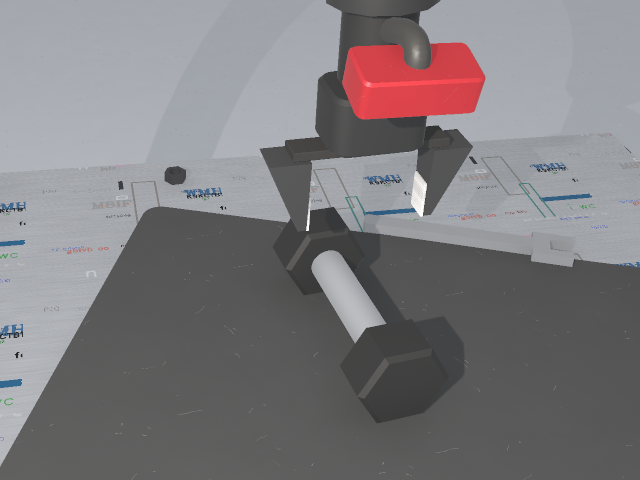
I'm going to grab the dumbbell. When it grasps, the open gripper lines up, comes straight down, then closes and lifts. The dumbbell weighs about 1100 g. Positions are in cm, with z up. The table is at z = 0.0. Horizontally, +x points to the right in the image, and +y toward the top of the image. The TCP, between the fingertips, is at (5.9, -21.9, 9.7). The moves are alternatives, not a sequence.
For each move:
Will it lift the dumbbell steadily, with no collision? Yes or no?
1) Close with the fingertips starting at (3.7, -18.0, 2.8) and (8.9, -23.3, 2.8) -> No
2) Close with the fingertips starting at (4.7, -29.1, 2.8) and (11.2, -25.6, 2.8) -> No
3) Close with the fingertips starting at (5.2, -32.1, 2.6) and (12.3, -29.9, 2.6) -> No
